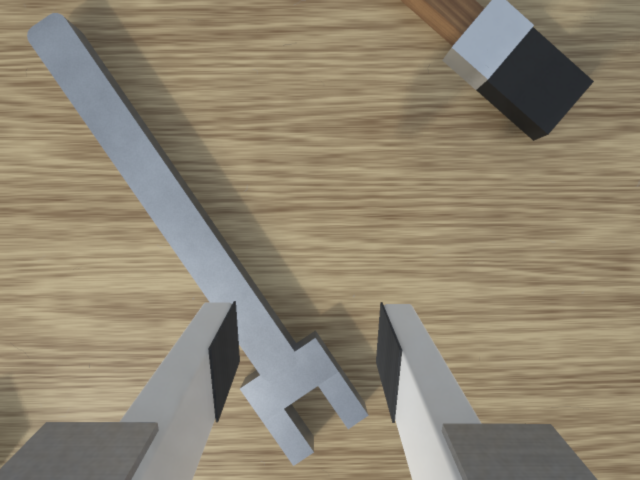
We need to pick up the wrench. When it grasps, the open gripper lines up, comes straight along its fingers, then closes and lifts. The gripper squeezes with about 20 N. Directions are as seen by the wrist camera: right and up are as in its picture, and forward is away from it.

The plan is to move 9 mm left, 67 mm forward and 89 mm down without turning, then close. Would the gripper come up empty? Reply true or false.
true

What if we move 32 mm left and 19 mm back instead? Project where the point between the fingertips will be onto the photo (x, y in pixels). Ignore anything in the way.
(193, 352)

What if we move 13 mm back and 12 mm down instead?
(306, 384)
